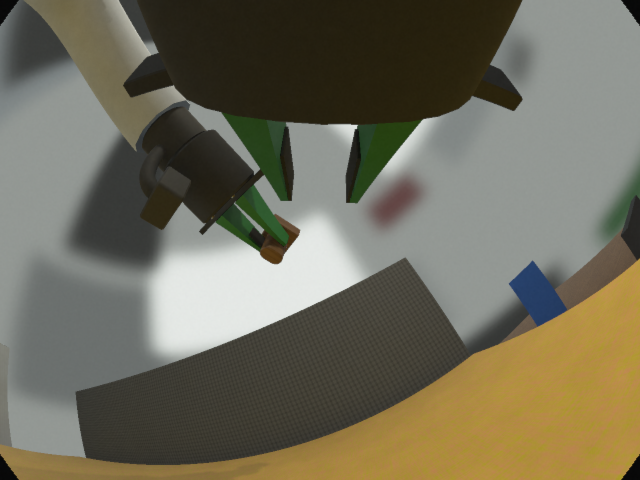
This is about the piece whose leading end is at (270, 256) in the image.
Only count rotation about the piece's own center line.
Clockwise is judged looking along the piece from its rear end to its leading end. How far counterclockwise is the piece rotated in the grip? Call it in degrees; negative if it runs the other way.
-14.9
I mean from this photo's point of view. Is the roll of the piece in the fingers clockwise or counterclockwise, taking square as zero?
Counterclockwise
